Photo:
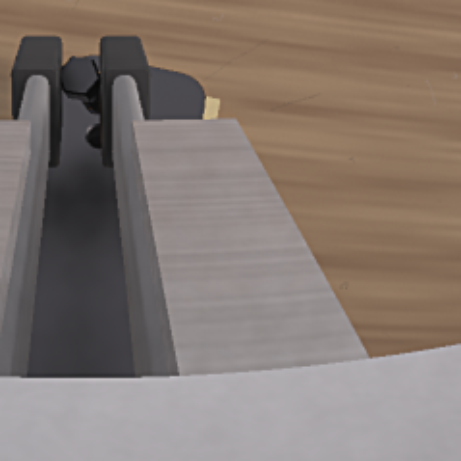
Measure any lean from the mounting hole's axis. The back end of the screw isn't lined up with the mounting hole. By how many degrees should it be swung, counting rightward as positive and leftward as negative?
+9°

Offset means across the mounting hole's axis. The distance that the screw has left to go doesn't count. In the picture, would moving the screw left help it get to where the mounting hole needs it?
No

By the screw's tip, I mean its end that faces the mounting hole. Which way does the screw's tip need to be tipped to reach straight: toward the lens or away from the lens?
Toward the lens, by 12°.
